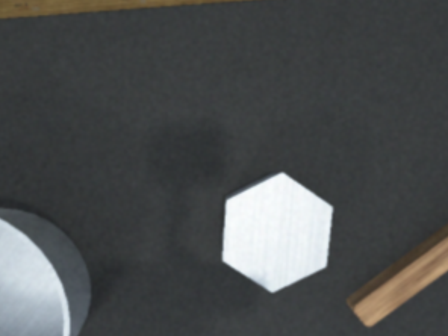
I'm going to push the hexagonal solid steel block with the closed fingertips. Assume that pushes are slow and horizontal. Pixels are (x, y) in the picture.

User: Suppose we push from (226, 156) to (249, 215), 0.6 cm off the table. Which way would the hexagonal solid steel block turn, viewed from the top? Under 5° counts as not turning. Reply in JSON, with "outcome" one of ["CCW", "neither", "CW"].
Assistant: {"outcome": "CCW"}

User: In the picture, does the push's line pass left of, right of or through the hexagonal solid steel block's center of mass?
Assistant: Left of it

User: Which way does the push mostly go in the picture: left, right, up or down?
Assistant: down
